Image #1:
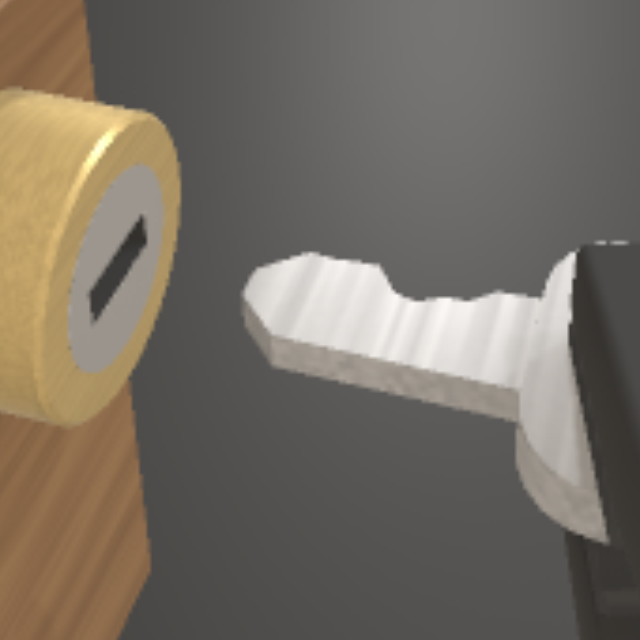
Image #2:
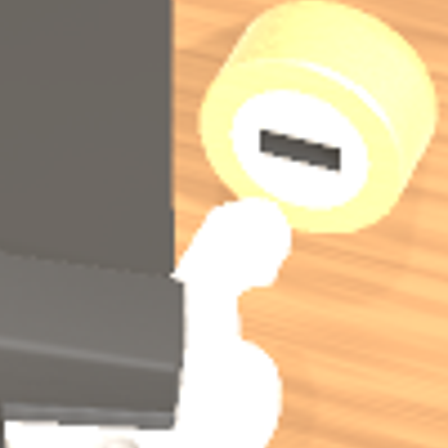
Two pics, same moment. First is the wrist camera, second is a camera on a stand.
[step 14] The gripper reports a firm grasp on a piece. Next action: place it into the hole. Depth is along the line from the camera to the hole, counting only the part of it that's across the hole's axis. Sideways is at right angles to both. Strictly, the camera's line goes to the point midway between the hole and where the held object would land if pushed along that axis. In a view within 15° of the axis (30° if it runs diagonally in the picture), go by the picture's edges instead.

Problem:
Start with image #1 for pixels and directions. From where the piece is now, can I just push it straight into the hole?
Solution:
Yes. It's lined up and straight, so push it straight in.
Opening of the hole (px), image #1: (118, 267)
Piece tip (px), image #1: (250, 296)
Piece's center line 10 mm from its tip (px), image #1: (396, 328)
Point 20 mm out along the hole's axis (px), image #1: (405, 328)
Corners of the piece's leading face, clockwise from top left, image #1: (255, 268), (257, 299), (244, 324), (242, 294)
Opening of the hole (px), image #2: (299, 150)
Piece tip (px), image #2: (263, 210)
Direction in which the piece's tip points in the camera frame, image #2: [0.37, -0.62, 0.69]
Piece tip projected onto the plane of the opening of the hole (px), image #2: (299, 150)
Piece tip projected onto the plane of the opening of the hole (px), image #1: (118, 268)

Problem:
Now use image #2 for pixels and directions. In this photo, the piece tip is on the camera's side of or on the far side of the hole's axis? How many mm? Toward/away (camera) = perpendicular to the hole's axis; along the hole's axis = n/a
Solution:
0.1 mm to the far side
